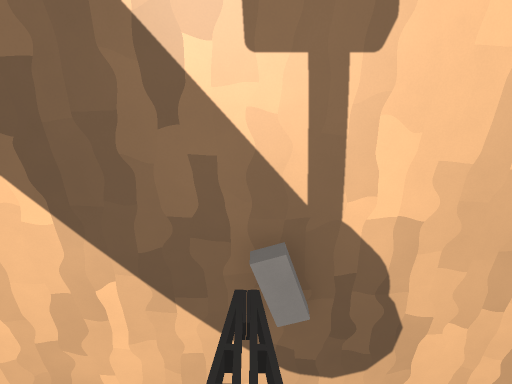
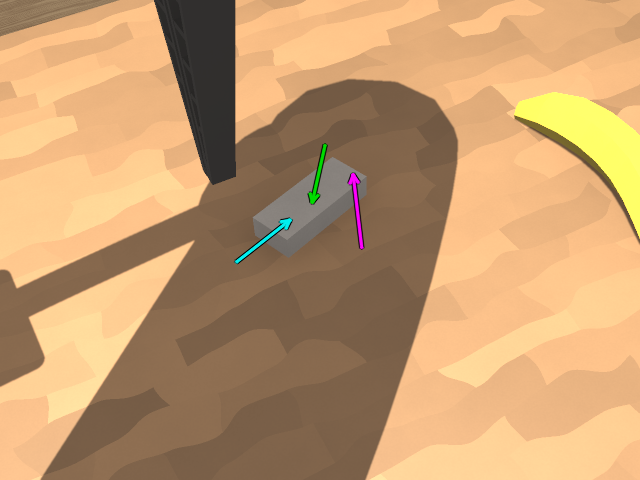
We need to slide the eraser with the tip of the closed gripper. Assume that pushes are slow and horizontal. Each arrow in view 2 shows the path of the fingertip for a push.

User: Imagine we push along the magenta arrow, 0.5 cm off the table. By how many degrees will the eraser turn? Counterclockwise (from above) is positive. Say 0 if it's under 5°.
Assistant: 25

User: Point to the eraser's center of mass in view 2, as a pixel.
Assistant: [311, 205]
